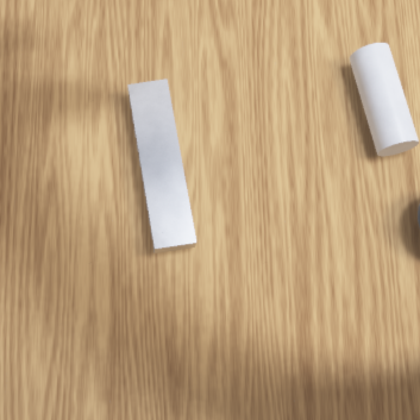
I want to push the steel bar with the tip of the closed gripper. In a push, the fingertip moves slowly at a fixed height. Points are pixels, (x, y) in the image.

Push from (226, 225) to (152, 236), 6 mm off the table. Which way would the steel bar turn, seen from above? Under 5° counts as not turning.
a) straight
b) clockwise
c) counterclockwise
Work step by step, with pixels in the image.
In the image, it goes mostly left.
The center of mass is at (160, 164).
The push's line passes below the center of mass.
Pushing left, below the center of mass, turns it clockwise.
Answer: b
